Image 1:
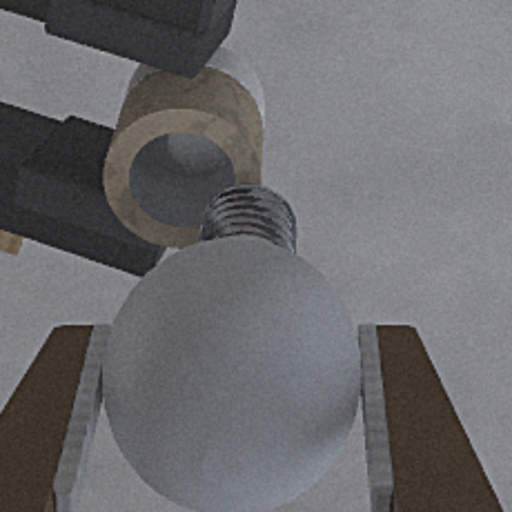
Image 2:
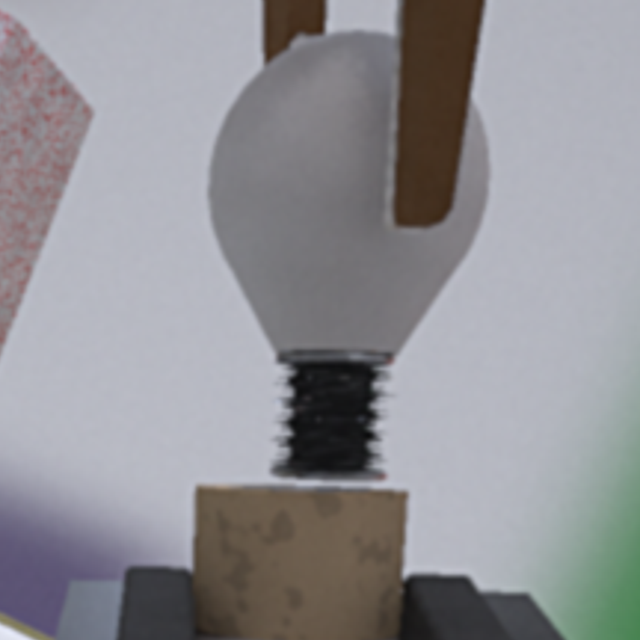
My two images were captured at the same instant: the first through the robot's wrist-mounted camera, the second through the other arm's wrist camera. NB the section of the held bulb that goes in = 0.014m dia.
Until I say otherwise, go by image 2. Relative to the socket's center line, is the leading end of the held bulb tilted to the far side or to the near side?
far side
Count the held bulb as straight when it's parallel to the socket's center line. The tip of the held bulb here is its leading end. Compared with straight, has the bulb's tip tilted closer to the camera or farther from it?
Farther from the camera.
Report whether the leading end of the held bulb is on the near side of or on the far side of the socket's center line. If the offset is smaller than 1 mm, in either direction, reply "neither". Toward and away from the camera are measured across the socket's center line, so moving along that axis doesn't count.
far side
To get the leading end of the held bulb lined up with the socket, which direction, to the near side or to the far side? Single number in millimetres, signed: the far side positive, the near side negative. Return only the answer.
-11.2
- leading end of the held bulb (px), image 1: (249, 223)
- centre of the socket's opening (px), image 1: (182, 180)
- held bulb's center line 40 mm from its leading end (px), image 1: (227, 420)
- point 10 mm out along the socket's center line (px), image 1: (175, 218)
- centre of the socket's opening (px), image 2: (300, 488)
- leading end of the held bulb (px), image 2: (327, 478)
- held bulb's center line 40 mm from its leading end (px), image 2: (351, 106)
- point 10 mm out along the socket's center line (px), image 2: (305, 392)
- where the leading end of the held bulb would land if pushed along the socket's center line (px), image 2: (326, 486)
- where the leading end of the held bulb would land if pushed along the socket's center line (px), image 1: (249, 219)
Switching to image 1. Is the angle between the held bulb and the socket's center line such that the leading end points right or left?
right
